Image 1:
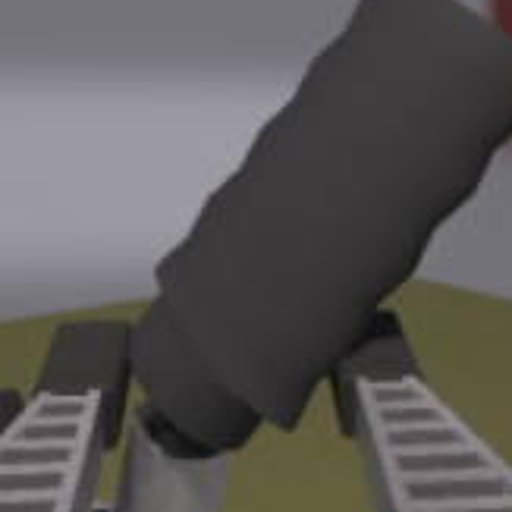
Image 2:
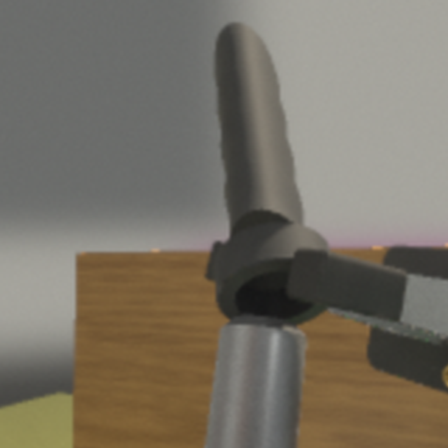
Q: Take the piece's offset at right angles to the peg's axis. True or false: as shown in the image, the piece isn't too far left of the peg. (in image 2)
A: True
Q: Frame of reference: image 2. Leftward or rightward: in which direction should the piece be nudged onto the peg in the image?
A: Leftward
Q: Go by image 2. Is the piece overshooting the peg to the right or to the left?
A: right
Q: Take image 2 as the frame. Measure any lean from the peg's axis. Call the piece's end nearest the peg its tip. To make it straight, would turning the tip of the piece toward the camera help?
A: No
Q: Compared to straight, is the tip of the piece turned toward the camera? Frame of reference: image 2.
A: Yes
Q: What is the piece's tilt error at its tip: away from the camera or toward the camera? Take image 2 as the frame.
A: The tip is off by 23° toward the camera.
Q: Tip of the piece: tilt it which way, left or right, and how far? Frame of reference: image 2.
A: 12° to the left
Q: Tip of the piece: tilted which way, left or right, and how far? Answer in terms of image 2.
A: 12° to the right
